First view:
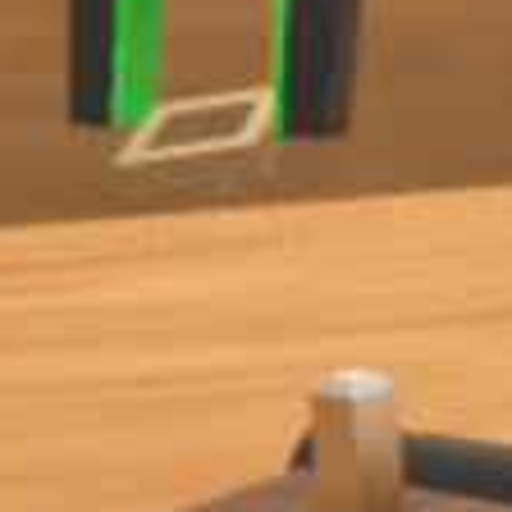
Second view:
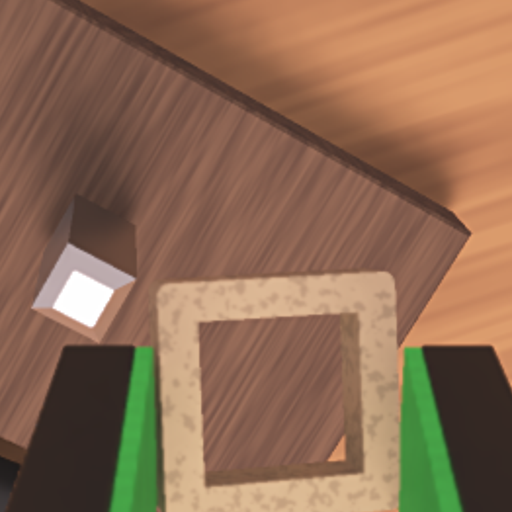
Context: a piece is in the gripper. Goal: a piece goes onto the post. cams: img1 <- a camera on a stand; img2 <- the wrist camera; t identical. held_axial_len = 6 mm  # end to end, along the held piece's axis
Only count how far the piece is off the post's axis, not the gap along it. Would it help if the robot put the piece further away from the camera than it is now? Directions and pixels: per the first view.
No
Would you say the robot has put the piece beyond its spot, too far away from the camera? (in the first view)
Yes
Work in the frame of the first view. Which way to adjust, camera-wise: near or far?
Near.
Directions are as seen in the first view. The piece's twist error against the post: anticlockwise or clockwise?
The twist error is anticlockwise.
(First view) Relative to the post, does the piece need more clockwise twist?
Yes.
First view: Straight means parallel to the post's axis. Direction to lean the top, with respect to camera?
Away from the camera.
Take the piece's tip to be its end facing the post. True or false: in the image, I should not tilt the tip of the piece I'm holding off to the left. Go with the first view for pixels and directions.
False
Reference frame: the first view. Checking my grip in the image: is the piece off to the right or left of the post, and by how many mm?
Left, 17.7 mm
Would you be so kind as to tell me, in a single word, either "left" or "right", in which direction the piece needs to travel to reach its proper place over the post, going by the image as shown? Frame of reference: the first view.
right
